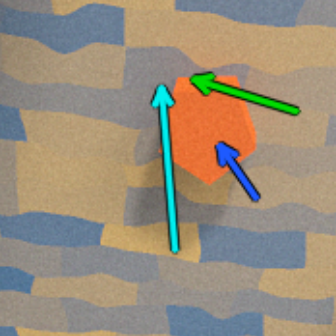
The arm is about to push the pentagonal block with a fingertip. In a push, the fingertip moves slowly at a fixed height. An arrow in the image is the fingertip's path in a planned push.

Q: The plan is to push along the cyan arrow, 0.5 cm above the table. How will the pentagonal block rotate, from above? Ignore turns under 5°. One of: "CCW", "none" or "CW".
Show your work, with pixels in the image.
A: The push goes from (175, 249) to (161, 88).
In the image, it goes mostly up.
The center of mass is at (208, 126).
The push's line passes left of the center of mass.
Pushing up, left of the center of mass, turns it clockwise.
Answer: CW
